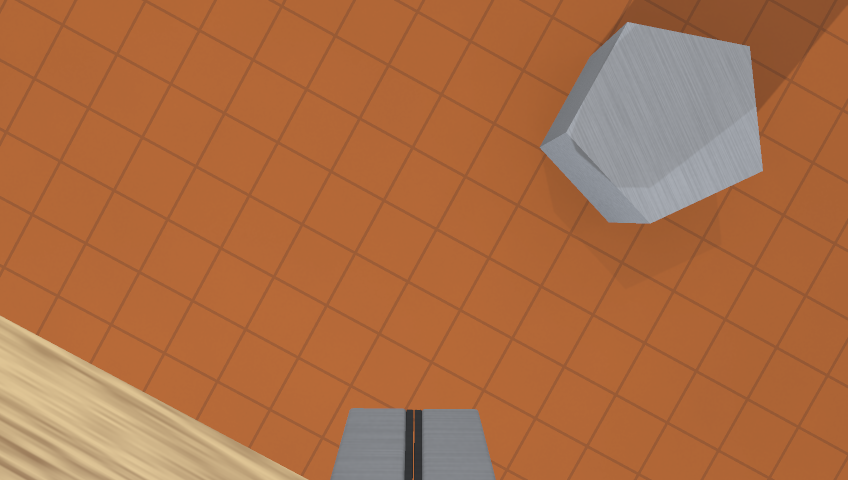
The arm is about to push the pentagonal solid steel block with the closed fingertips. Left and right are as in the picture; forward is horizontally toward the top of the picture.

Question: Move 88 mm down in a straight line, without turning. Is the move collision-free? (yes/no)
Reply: no
